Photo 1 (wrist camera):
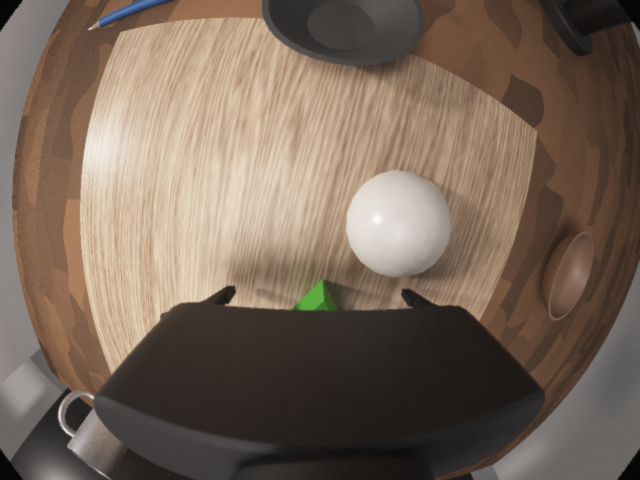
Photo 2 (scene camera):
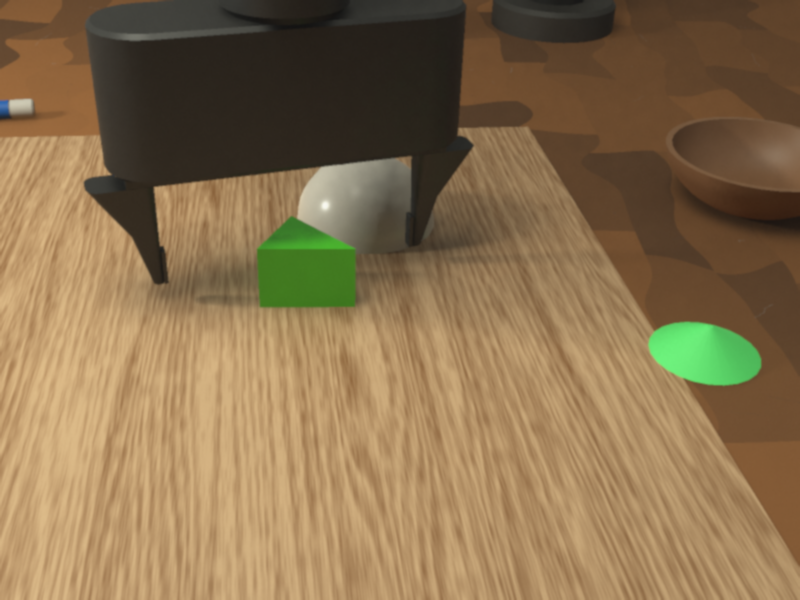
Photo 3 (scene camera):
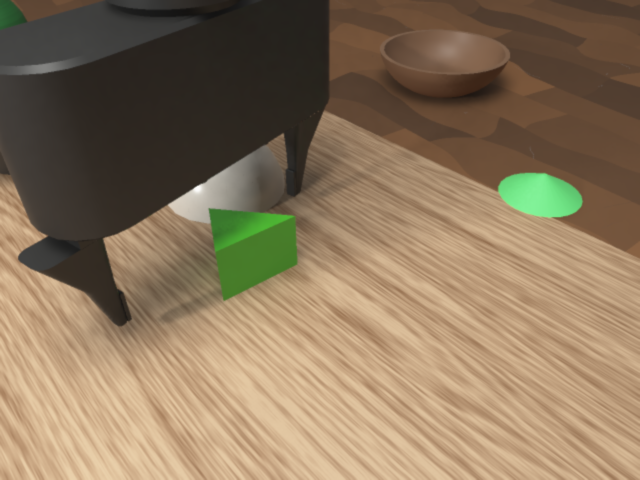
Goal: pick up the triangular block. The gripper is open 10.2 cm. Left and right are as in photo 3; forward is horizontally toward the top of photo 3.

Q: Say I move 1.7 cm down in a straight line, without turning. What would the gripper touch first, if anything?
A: The table
